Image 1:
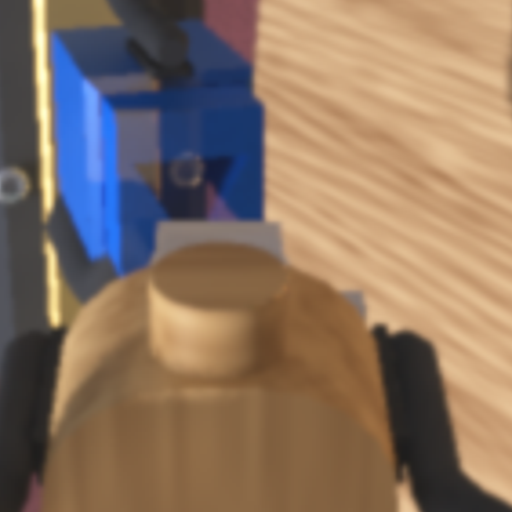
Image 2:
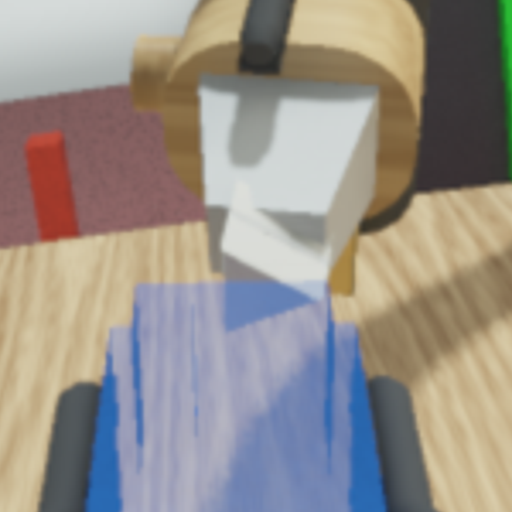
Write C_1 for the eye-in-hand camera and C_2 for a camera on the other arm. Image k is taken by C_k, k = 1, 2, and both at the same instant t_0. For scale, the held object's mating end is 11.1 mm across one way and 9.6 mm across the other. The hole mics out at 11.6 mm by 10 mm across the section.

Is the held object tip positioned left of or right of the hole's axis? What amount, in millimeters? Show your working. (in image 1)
Tip at (219, 250), hole at (192, 191)
Gap along the axis ≈ 11.1 mm
Pushed straight in, it lands at (193, 213)
Its miss has a component of 1.4 px right
Scale that way ≈ 10.01 px/mm
Offset = 1.4 / 10.01 = 0.1 mm
Final answer: 0.1 mm right
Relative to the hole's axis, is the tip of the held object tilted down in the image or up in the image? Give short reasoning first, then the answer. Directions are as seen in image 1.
Tip at (219, 250)
30 mm back along its center line: (220, 446)
If it were straight, that would be at (311, 384)
The difference has a component of 60.1 px down in the image
At about 12.13 px/mm, that's 60.1 / 12.13 = 5.0 mm
Its back end leans asin(5.0 / 30) = 10° that way, so its tip points up in the image
Final answer: Up
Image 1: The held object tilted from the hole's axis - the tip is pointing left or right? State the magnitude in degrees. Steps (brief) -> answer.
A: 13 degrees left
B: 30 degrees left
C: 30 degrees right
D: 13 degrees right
Tip at (219, 250)
30 mm back along its center line: (220, 446)
If it were straight, that would be at (311, 384)
The difference has a component of 86.6 px left
At about 13.1 px/mm, that's 86.6 / 13.1 = 6.6 mm
Its back end leans asin(6.6 / 30) = 13° that way, so its tip points right
Final answer: D
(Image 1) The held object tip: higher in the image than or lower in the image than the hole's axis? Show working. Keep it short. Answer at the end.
Tip at (219, 250), hole at (192, 191)
Gap along the axis ≈ 11.1 mm
Pushed straight in, it lands at (193, 213)
Its miss has a component of 21.8 px down in the image
Scale that way ≈ 9.7 px/mm
Offset = 21.8 / 9.7 = 2.2 mm
Final answer: Lower
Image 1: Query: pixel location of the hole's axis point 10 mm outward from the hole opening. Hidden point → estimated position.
(215, 223)
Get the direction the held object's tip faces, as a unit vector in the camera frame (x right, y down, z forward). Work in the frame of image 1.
[0.01, -0.56, 0.83]
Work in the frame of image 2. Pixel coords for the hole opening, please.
(233, 355)
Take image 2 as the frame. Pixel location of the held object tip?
(255, 295)
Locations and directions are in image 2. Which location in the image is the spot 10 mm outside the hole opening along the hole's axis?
(232, 300)
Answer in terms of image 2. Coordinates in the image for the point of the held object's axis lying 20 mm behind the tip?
(281, 170)
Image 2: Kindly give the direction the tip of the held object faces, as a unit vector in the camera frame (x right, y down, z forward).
[-0.17, 0.71, -0.68]
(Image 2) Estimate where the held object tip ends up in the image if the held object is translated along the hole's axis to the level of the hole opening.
(258, 355)
